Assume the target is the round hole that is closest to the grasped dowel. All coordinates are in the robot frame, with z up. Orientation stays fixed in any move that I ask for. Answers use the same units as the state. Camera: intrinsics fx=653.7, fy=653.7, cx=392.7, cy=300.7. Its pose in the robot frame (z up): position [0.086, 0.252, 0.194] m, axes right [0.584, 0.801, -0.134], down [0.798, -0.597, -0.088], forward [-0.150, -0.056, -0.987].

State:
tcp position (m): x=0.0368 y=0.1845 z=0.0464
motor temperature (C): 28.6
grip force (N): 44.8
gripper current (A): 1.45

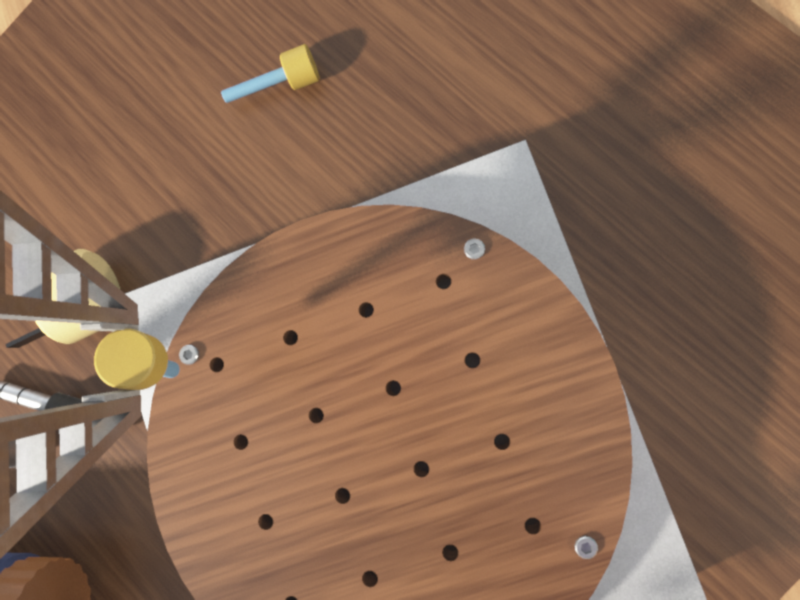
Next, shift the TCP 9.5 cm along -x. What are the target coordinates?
x=-0.0582 y=0.1845 z=0.0464
